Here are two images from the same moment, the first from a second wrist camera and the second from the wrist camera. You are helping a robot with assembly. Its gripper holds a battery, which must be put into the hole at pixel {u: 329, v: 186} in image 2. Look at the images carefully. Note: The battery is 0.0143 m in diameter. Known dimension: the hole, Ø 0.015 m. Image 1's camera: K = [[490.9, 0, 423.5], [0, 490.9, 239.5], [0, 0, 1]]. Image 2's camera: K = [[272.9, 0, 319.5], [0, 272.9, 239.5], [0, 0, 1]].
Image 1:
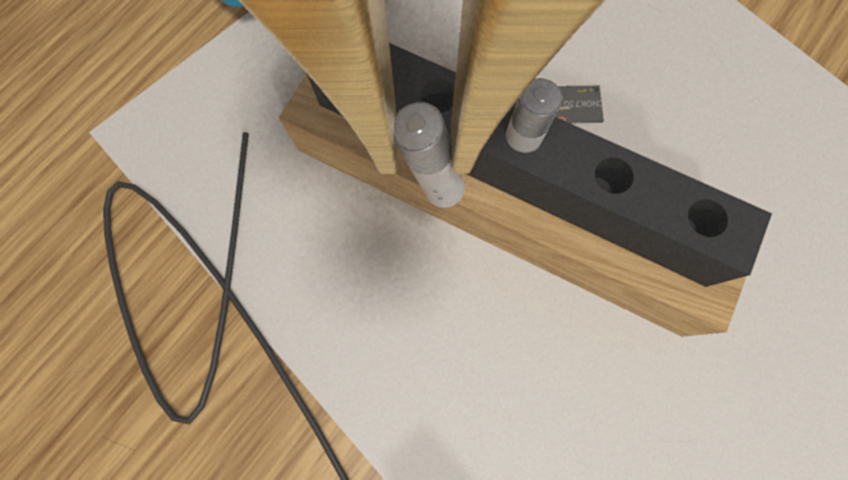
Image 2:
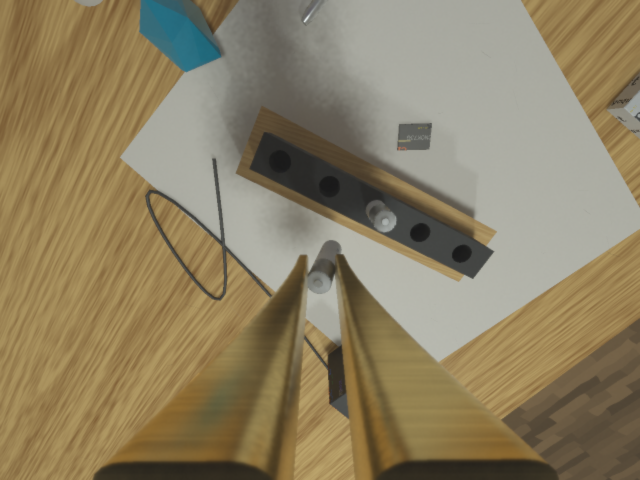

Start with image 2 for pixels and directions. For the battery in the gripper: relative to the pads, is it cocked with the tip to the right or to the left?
Right
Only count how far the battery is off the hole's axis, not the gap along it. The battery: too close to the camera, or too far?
Too far
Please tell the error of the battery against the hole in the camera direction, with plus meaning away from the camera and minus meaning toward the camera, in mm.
+42.7 mm
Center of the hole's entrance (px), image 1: x=438, y=95
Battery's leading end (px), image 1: x=445, y=189
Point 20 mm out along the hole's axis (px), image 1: x=440, y=66
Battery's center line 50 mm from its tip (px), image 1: x=416, y=126
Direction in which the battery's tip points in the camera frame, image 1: [0.19, 0.23, 0.95]
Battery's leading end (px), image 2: x=331, y=249
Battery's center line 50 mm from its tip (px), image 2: x=318, y=282
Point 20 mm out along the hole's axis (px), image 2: x=330, y=191
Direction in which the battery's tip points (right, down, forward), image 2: [0.19, -0.34, 0.92]
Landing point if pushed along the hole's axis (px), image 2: x=331, y=244
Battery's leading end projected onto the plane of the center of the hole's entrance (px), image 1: x=444, y=197
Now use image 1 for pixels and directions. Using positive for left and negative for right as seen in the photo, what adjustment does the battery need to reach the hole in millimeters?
+4.9 mm
